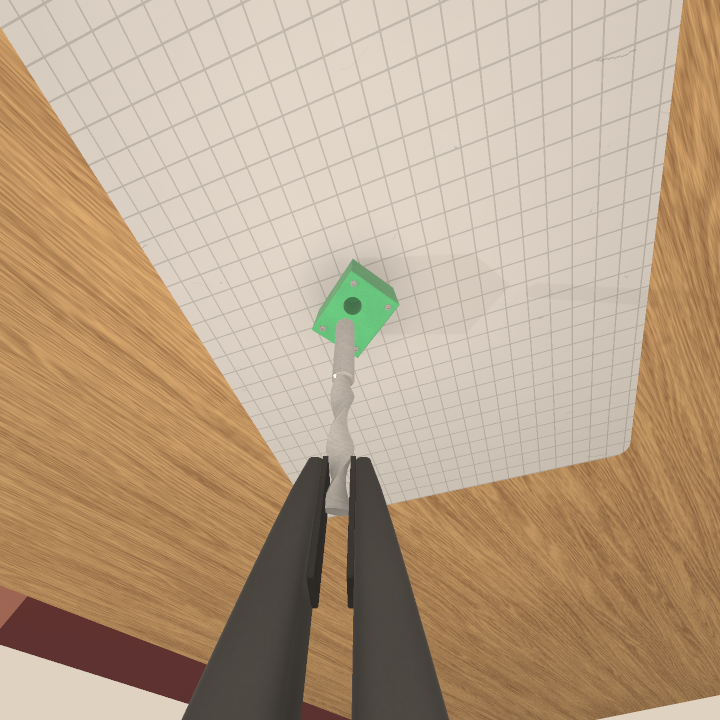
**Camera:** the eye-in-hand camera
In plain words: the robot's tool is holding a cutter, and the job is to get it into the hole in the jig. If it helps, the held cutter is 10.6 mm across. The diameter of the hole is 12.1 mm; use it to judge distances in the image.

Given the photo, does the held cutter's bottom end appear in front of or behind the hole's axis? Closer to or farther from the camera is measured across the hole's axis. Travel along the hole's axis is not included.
behind

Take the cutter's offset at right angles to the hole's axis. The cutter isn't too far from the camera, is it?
Yes, it is.

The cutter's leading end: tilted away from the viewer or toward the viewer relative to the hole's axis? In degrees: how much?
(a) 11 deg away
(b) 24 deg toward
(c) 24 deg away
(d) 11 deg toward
d

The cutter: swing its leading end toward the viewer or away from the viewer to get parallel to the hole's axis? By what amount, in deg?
11 deg away

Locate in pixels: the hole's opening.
(352, 306)

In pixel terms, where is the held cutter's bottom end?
(345, 325)

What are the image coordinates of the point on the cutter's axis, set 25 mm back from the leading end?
(344, 351)

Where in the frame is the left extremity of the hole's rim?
(343, 305)

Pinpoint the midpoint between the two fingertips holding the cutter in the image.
(340, 471)

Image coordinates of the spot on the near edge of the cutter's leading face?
(346, 319)

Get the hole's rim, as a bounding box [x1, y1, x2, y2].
[343, 296, 361, 314]

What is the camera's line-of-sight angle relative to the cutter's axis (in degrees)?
32

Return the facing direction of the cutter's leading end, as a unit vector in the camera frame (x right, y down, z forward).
[-0.02, -0.63, 0.78]

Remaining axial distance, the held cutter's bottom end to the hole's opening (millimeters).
23 mm

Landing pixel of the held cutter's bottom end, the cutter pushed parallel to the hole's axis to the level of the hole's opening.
(346, 312)

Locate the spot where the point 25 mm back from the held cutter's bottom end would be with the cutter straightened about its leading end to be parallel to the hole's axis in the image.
(343, 343)

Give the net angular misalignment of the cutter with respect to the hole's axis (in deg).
11
